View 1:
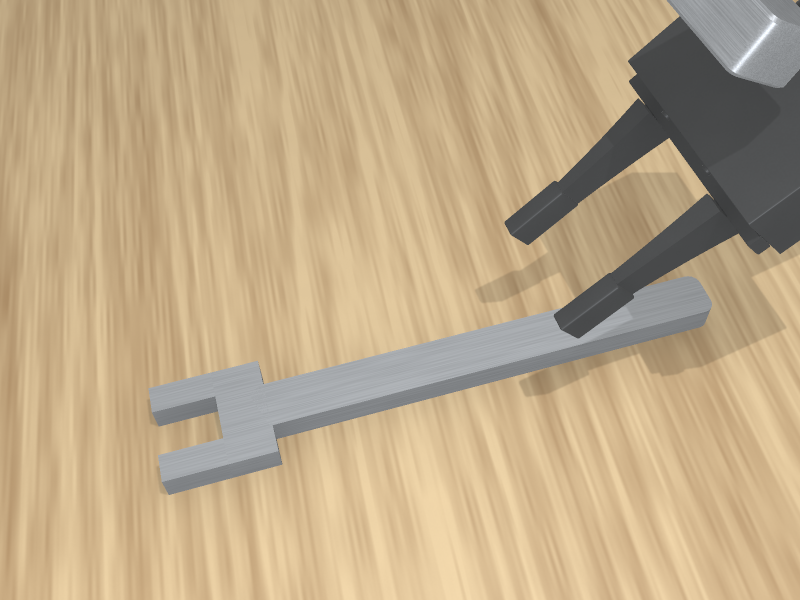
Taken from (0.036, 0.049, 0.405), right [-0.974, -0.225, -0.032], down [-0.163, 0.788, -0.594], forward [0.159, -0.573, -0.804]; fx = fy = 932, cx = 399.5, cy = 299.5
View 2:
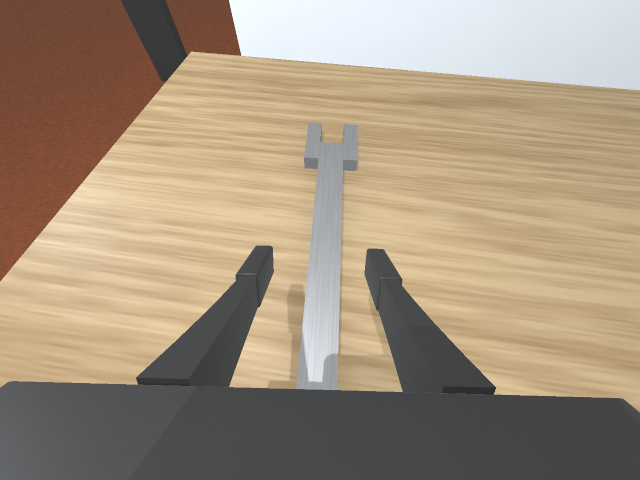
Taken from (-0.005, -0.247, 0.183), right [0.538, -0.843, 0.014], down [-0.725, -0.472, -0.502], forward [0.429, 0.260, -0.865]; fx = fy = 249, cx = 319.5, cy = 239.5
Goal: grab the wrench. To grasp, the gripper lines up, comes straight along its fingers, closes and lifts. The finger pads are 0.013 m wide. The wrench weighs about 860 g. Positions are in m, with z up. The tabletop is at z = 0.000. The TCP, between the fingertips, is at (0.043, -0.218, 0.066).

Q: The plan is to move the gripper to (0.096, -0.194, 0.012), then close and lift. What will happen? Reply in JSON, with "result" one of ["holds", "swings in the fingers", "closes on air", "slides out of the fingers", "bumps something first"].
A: {"result": "holds"}
